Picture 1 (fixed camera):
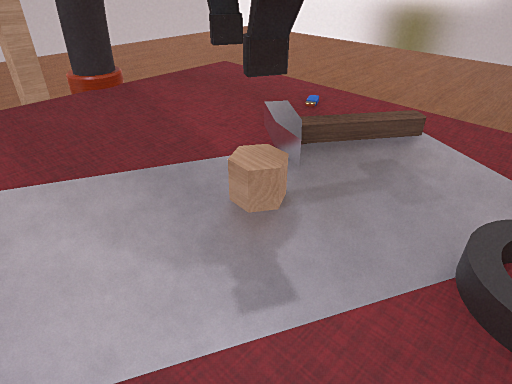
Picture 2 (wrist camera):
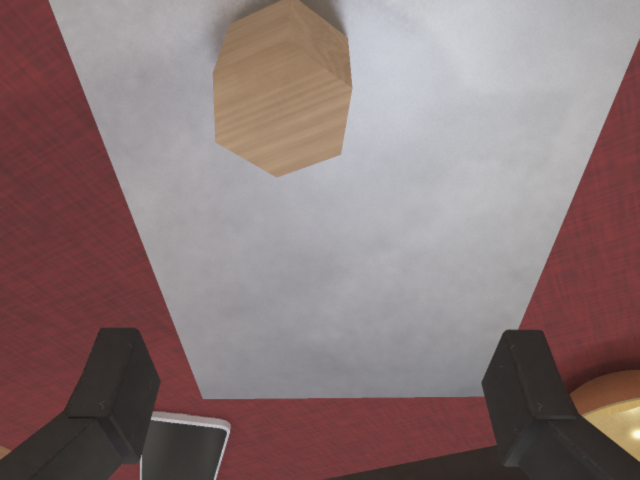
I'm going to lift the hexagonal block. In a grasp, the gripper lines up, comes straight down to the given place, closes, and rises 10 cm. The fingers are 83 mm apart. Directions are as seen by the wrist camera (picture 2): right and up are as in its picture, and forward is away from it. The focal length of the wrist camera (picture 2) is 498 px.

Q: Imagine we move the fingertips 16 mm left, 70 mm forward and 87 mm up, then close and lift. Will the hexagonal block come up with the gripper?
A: Yes.

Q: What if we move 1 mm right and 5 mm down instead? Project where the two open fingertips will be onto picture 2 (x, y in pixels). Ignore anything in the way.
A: (154, 375) and (494, 377)

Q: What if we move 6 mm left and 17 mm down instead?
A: (126, 424) and (465, 426)

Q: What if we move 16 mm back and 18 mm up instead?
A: (126, 288) and (517, 289)

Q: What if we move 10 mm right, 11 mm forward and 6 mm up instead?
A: (202, 322) and (513, 323)

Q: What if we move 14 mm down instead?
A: (151, 413) and (490, 414)

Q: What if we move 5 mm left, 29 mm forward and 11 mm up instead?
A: (168, 297) and (442, 298)

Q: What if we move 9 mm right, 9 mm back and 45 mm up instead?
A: (176, 165) and (543, 167)
